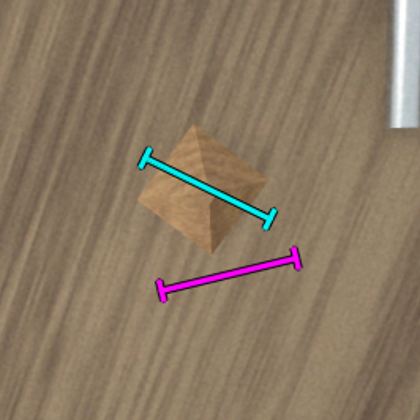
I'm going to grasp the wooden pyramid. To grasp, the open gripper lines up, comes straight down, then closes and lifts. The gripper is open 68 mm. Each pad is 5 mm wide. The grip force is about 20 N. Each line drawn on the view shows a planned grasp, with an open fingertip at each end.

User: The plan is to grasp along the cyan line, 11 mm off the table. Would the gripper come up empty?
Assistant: Yes.
